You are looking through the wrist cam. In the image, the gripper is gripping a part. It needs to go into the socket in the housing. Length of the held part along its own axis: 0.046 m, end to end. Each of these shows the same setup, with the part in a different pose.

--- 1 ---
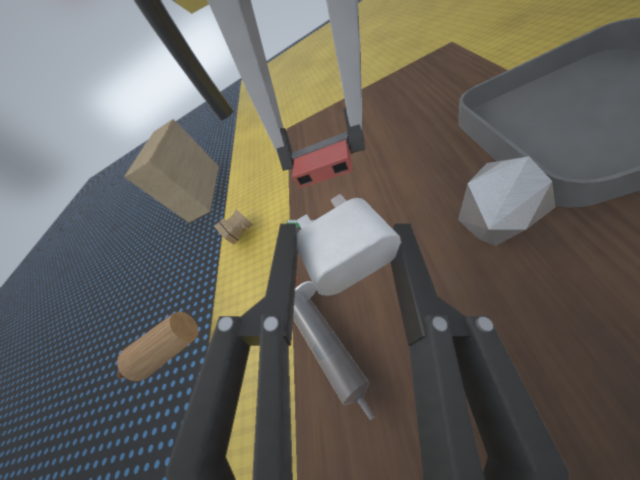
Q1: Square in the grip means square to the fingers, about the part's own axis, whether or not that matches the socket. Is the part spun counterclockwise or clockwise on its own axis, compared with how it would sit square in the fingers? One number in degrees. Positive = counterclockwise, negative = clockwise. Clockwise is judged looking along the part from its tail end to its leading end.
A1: 22.4

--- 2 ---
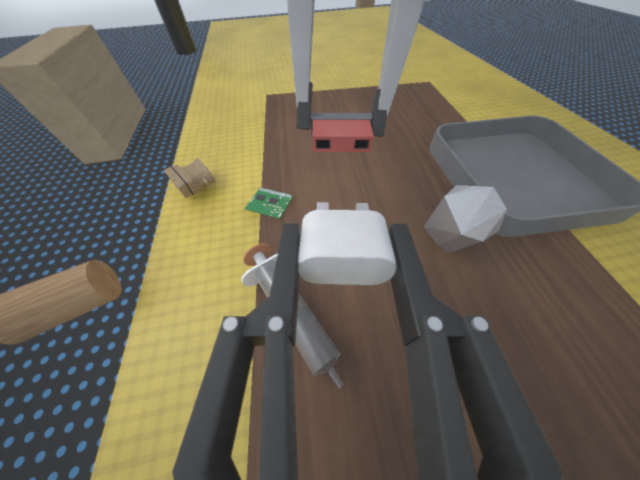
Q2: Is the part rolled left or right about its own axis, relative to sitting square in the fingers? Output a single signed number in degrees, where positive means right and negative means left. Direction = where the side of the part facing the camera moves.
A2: 0.1

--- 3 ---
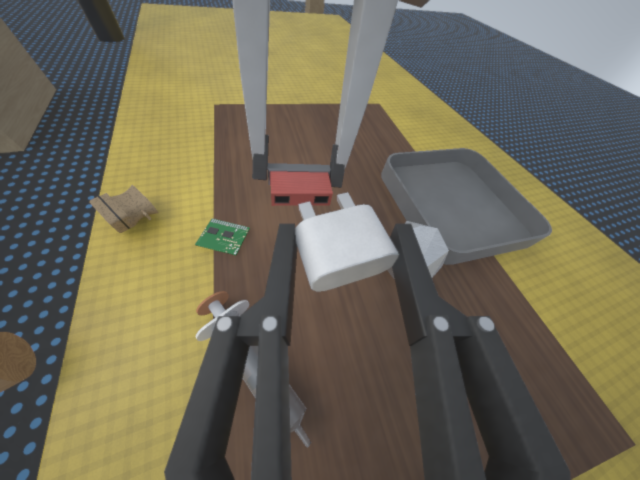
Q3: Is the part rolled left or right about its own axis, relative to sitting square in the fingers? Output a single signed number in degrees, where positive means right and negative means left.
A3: 0.6

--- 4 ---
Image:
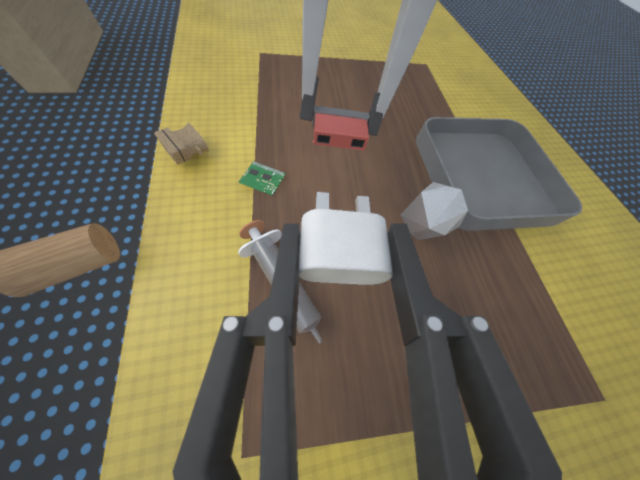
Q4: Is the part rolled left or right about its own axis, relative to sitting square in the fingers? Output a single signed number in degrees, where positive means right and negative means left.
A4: 7.3

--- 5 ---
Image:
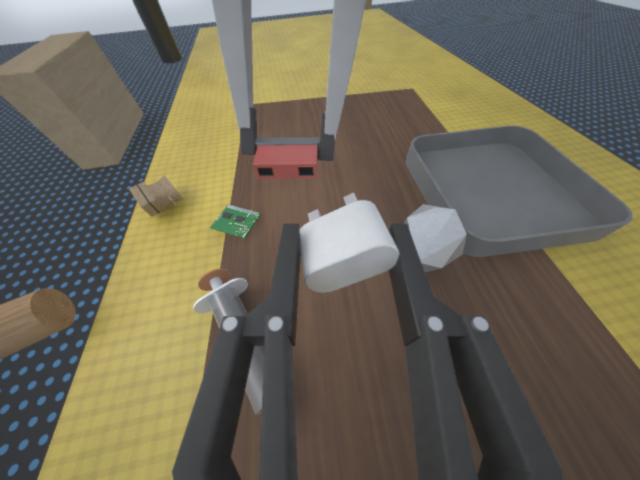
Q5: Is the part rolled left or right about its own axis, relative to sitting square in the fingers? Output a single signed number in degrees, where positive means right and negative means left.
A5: -24.4

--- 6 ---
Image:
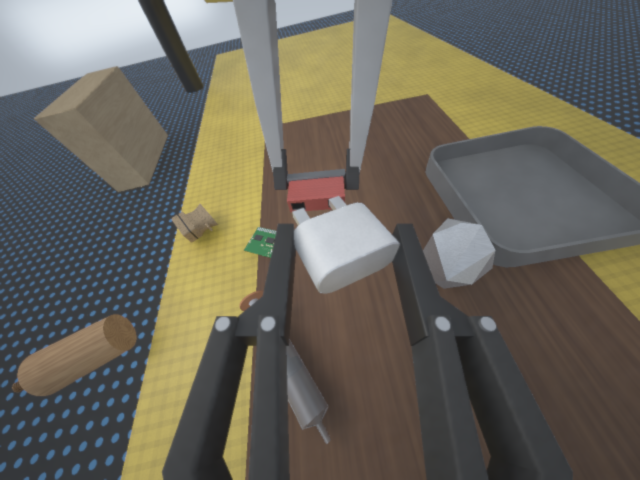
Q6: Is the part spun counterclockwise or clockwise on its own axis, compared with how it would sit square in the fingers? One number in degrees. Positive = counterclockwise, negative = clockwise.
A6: 0.6
